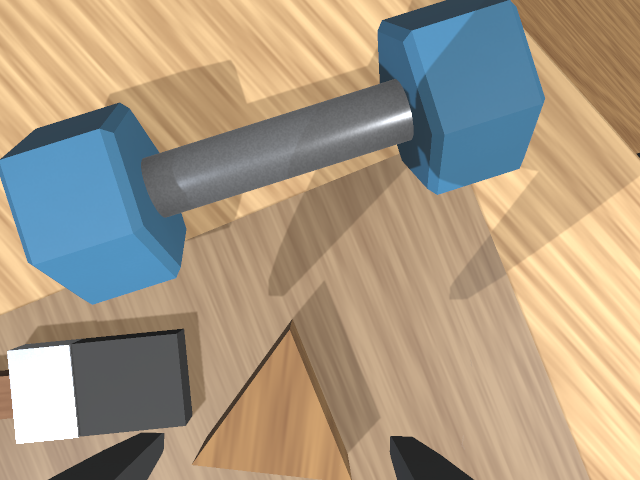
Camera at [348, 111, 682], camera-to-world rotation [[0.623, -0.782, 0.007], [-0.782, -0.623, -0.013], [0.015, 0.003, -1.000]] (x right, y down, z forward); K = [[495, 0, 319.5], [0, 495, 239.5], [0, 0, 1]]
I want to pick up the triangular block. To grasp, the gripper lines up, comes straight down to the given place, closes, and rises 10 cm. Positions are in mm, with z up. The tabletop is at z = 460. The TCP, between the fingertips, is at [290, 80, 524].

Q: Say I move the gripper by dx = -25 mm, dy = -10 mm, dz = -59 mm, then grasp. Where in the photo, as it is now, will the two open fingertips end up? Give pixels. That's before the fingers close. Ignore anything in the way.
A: [188, 444] and [352, 446]

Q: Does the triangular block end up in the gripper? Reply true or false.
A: true
